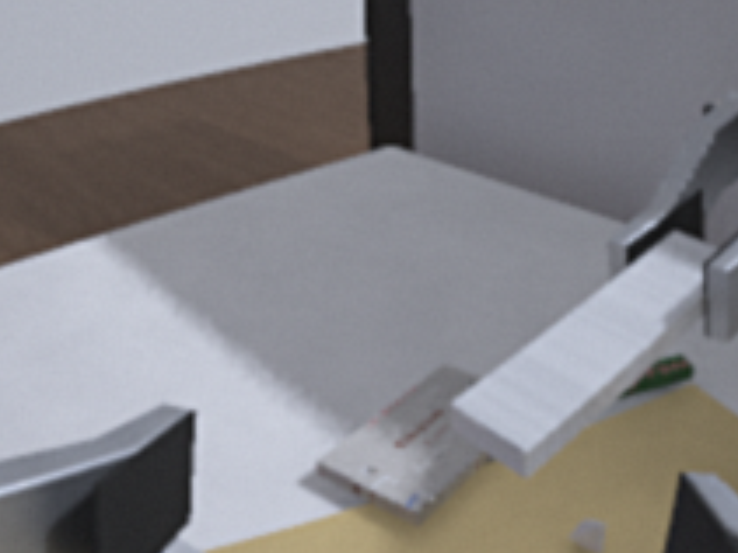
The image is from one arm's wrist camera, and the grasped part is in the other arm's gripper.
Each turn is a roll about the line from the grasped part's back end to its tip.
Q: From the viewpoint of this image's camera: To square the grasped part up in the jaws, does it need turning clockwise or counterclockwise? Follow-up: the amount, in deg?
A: Counterclockwise, 9.7°
